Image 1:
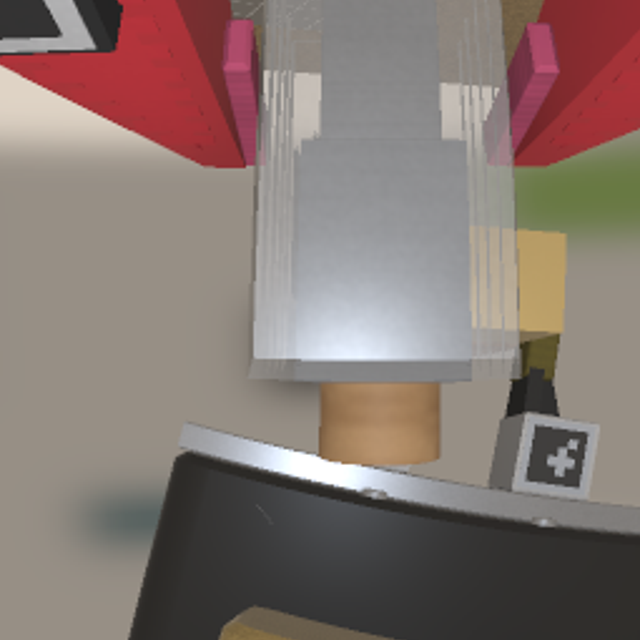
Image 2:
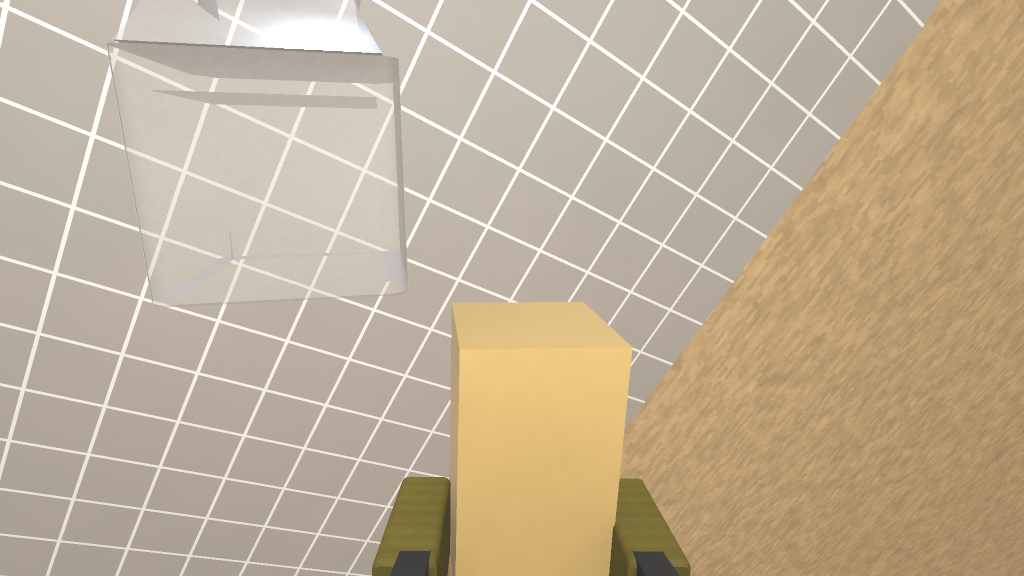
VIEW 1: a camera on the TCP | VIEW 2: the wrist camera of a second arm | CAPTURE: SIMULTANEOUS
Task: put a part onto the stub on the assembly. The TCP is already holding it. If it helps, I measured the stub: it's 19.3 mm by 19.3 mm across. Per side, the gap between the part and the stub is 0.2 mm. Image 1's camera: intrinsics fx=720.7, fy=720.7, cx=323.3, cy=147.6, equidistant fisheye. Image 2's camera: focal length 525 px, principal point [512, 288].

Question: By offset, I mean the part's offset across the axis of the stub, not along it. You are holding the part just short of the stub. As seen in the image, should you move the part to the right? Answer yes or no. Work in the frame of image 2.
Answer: Yes
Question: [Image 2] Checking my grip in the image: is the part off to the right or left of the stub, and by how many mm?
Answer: Left, 28 mm
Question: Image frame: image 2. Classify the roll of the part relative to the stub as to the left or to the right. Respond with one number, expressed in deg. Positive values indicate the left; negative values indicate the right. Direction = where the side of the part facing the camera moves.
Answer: -5
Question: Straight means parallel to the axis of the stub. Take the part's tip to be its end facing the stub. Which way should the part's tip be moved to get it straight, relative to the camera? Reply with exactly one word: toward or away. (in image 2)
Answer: toward
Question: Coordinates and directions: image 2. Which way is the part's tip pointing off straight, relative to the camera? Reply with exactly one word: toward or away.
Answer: away
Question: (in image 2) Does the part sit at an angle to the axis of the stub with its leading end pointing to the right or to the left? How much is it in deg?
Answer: Right, 2°
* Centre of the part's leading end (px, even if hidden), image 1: [372, 245]
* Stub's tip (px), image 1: [516, 279]
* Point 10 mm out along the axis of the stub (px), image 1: [530, 270]
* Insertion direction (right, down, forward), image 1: [0.01, 0.32, 0.95]
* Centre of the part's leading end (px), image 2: [301, 273]
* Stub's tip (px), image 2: [531, 322]
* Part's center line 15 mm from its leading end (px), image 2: [289, 145]
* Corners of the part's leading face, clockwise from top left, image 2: [145, 309], [219, 256], [400, 250], [409, 295]
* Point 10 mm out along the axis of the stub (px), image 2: [535, 243]
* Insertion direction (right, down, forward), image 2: [-0.04, 0.97, 0.23]
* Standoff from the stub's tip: 5 mm
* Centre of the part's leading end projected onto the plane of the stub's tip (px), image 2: [303, 316]
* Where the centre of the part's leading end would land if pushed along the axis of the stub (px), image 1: [370, 251]
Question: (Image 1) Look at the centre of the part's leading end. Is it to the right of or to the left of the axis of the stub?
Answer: Left
